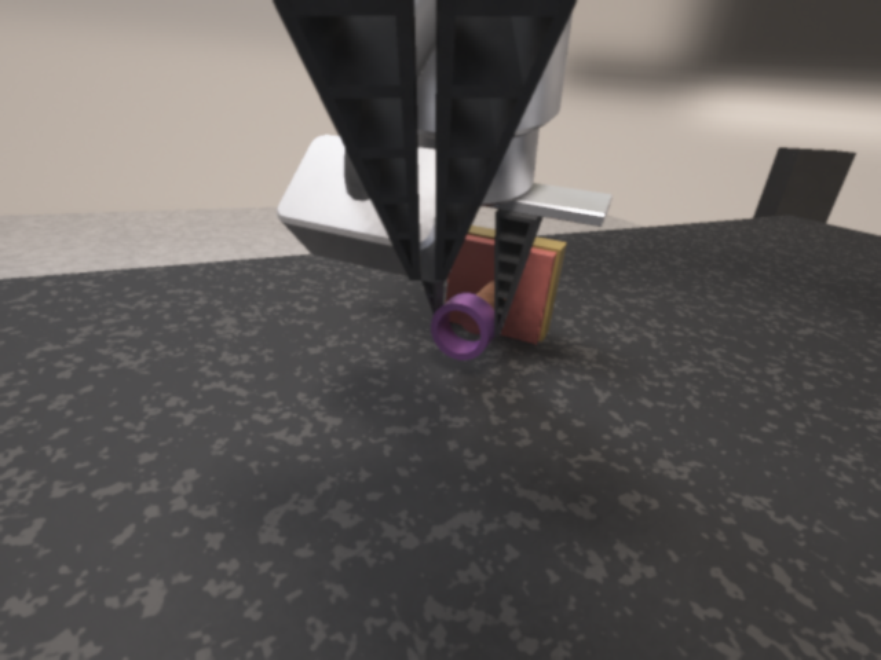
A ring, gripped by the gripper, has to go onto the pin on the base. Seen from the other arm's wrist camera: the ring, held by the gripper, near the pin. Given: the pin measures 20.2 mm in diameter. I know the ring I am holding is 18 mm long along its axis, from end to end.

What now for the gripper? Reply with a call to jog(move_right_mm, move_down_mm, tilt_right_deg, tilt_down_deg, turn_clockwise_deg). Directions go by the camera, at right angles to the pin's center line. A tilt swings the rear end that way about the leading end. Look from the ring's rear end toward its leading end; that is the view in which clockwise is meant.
jog(1.4, 0.1, 0, 0, 0)
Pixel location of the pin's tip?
[474, 318]
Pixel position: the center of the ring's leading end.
[469, 321]
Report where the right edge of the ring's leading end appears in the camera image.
[497, 325]
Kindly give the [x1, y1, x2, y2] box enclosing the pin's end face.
[459, 302, 490, 333]
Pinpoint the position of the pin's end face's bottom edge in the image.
[474, 333]
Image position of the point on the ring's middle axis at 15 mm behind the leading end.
[460, 330]
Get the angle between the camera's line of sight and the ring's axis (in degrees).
29°
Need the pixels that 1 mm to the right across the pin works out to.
1.6
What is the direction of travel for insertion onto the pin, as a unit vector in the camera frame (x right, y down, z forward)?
[0.40, -0.37, 0.84]
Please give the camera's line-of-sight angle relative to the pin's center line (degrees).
29°
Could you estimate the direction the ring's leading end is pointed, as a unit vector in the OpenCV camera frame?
[0.40, -0.37, 0.84]
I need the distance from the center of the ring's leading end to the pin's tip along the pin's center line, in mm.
5 mm
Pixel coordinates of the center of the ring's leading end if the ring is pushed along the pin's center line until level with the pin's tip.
[472, 318]
